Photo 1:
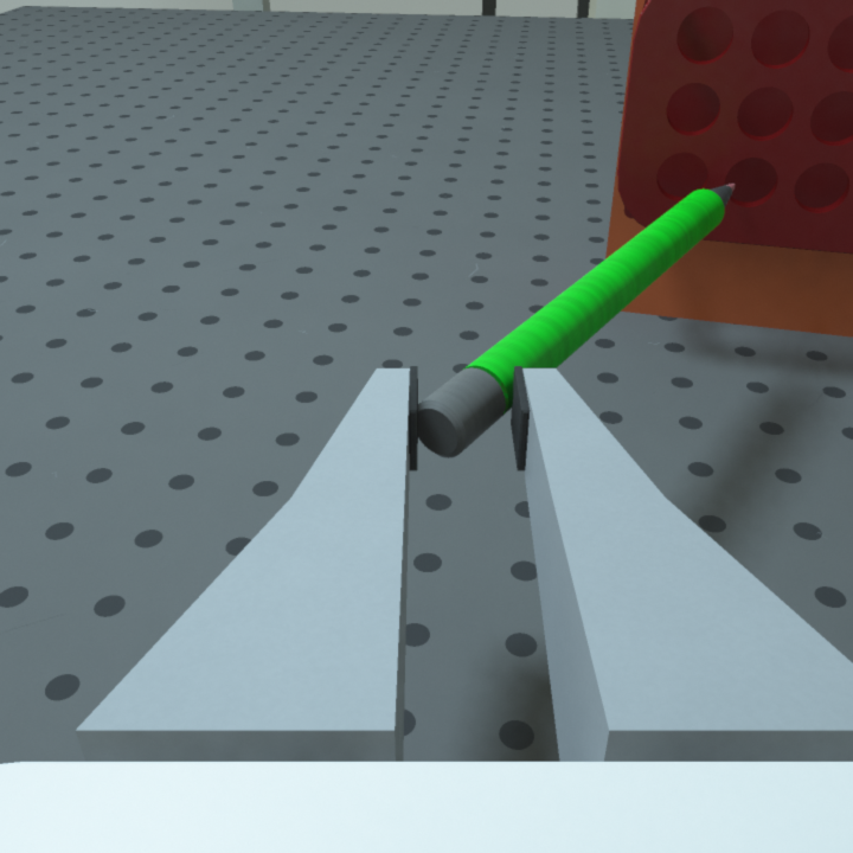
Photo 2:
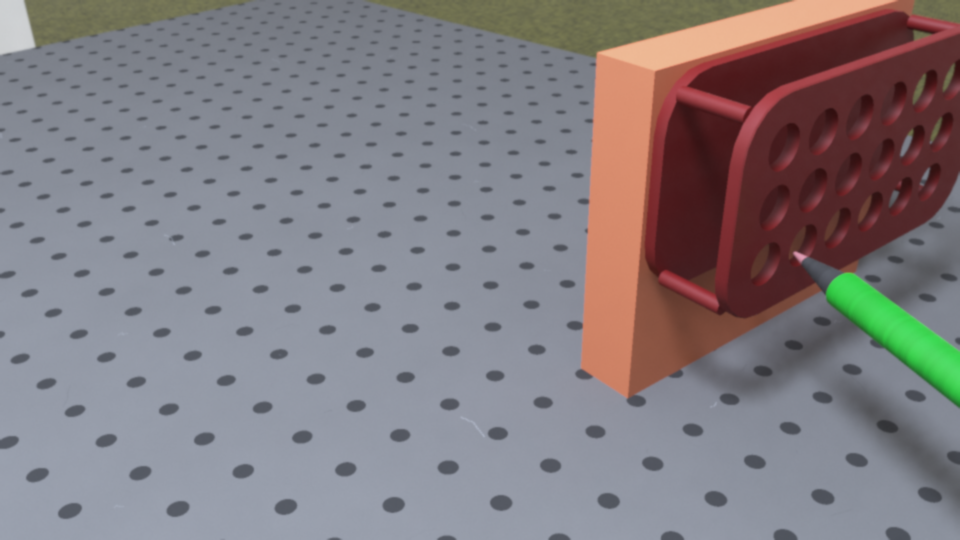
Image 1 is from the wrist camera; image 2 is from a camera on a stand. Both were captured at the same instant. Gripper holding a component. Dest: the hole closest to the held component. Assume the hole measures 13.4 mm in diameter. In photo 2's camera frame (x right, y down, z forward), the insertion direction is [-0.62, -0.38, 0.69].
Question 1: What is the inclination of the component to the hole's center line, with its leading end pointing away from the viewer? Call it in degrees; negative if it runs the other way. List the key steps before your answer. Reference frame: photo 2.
If it were straight, the component would be seen about 63° from end-on
It's seen about 46° from end-on
Its tail end leans 63 - 46 = 17° toward the viewer, so its leading end points away from the viewer
=> 17
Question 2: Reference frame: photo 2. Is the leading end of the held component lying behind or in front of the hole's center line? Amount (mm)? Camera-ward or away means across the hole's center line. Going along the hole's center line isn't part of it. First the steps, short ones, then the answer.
Photo 2: leading end at (794, 253), hole at (803, 245)
Photo 1: leading end at (733, 185), hole at (750, 182)
Let g be the gap along the axis, d the offset away from photo 2's camera, and s the offset downward in photo 2
s ≈ 3.0 mm
In photo 2 it looks -1.2 mm out along the axis: 0.89 g + 0.45 d = -1.2
In photo 1 it looks -4.4 mm across the axis (right is positive): 0.67 d - 0.74 s = -4.4
Solving: g = 0.3 mm, d = -3.3 mm
=> In front, 3.3 mm
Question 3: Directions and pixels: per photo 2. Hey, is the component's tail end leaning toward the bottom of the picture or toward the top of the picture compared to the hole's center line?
Down
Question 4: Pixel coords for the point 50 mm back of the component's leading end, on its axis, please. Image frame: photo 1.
(659, 246)
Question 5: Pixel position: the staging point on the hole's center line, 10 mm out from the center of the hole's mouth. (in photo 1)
(752, 195)
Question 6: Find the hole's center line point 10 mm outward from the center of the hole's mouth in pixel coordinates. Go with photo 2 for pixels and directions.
(832, 258)
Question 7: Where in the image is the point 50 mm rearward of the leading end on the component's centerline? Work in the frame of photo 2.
(913, 344)
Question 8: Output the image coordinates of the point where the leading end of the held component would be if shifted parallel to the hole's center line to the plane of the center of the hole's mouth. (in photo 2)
(793, 252)
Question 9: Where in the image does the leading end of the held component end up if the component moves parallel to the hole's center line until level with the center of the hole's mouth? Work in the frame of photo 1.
(733, 185)
